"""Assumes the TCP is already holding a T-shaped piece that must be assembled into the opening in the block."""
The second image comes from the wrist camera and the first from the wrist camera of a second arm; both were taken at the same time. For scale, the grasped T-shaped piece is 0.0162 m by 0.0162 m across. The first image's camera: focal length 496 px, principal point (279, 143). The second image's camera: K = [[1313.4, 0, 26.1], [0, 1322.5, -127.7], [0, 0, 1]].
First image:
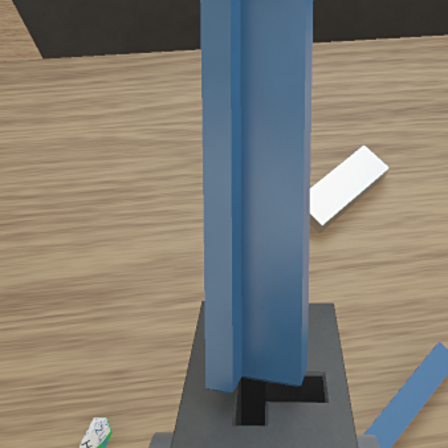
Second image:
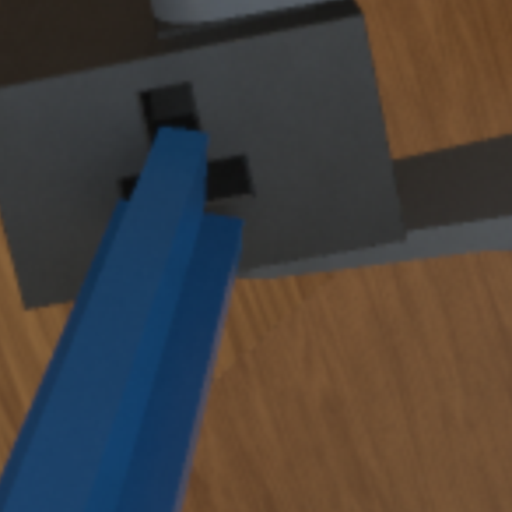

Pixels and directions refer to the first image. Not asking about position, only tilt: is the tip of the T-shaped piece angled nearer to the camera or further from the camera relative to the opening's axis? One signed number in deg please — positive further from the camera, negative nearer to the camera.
-12.9
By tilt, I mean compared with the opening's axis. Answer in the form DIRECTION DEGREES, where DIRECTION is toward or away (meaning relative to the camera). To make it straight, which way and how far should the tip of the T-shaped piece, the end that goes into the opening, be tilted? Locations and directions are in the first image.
away 12.9
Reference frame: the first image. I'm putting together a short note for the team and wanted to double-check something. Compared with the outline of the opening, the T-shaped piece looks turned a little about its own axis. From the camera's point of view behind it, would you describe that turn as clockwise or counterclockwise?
Clockwise
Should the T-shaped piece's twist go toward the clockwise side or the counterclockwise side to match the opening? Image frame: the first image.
counterclockwise
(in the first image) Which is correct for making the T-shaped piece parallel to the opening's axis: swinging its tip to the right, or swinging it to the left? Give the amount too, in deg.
1.2° left
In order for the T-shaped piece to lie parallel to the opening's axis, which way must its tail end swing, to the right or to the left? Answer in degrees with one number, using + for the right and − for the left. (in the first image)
1.2
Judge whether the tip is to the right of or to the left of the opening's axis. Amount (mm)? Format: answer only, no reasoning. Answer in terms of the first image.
4 mm left
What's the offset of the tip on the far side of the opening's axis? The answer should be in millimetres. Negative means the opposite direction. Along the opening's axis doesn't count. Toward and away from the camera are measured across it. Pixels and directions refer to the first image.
0
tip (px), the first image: (262, 374)
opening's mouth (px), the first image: (281, 386)
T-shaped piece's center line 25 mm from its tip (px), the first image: (262, 247)
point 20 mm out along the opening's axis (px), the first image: (284, 299)
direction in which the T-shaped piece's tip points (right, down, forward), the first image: [-0.01, 0.99, 0.13]
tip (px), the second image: (182, 183)
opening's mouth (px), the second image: (176, 148)
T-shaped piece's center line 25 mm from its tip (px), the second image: (146, 289)
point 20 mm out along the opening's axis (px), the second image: (185, 218)
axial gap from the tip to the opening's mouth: 3 mm
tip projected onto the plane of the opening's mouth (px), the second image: (181, 174)
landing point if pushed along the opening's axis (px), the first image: (262, 385)
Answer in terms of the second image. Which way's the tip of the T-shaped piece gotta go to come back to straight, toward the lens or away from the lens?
Away
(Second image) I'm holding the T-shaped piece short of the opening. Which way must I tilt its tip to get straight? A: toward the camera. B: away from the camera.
B
